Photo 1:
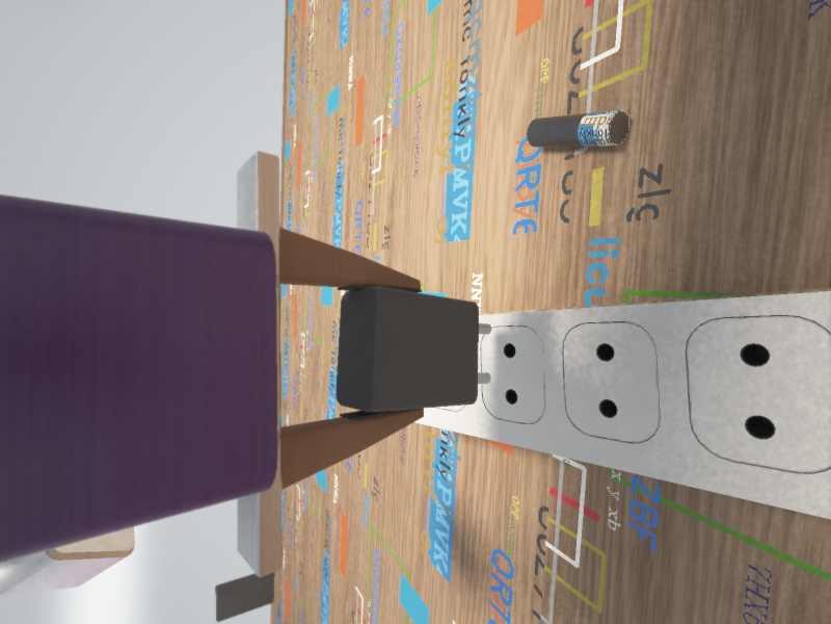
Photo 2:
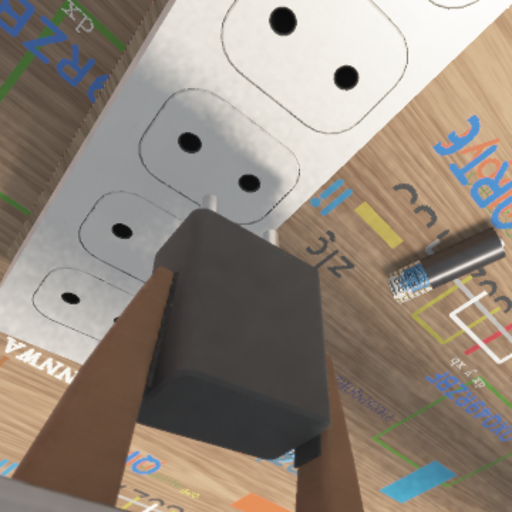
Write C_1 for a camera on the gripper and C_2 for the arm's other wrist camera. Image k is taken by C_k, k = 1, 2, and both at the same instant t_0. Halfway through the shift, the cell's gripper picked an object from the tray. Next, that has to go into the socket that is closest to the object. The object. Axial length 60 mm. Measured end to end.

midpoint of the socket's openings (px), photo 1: (510, 373)
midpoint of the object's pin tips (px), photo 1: (487, 353)
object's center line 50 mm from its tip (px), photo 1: (383, 348)
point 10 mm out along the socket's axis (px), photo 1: (495, 375)
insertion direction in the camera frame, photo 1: [0.76, 0.02, 0.65]
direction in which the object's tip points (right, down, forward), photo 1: [0.77, 0.09, 0.63]
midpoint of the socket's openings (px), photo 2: (220, 163)
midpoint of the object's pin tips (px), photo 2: (241, 217)
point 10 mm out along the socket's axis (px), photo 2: (215, 186)
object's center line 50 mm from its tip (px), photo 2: (235, 379)
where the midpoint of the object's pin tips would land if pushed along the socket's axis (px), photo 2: (247, 184)
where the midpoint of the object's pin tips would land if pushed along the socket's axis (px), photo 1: (510, 351)
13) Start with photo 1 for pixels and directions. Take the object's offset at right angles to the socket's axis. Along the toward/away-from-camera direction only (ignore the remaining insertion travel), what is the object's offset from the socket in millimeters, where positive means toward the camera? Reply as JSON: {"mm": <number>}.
{"mm": 1.7}
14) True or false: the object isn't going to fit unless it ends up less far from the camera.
False
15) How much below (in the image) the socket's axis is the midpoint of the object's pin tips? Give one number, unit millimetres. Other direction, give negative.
-9.0
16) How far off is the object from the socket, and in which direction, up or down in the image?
9.0 mm up
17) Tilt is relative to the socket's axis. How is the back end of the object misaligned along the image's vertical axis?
Tilted up
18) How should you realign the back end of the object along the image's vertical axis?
Tilt it down
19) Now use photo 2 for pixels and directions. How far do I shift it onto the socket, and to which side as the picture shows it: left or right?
8.0 mm to the left
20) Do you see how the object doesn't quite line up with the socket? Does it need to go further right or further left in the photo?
It needs to go further left.
